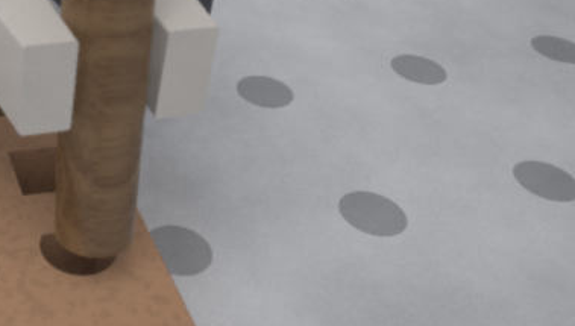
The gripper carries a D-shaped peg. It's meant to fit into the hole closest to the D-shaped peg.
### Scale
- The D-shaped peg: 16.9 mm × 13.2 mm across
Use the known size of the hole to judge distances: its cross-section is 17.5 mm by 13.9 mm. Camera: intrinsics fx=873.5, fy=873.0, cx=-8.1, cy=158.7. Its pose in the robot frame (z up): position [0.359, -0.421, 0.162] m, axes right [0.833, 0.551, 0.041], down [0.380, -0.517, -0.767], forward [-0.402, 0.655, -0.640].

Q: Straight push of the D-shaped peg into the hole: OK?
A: No. Swing the D-shaped peg's back end 4 deg right and 6 deg to the near side, pivoting on its tip. Turn it 2 deg clockwise, as seen from its back end. Move the D-shaped peg 3.0 mm left and 4.4 mm to the far side. Then slide it straight in.

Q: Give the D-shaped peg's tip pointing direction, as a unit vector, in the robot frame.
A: [0.11, -0.07, -0.99]

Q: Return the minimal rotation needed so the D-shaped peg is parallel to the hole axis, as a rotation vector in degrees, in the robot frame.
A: [4, 7, 0]

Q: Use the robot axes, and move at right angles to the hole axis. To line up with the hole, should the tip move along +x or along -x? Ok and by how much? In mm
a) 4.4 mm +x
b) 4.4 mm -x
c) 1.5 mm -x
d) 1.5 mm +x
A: b

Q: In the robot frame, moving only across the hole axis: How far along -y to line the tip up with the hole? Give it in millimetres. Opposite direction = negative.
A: -2.9
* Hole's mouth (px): [78, 246]
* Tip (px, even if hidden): [93, 235]
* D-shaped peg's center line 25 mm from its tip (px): [99, 135]
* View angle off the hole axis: 45 deg
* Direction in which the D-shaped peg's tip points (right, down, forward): [0.02, 0.84, 0.54]
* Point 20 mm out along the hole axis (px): [88, 179]
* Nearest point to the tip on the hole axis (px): [82, 219]
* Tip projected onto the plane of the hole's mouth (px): [89, 262]
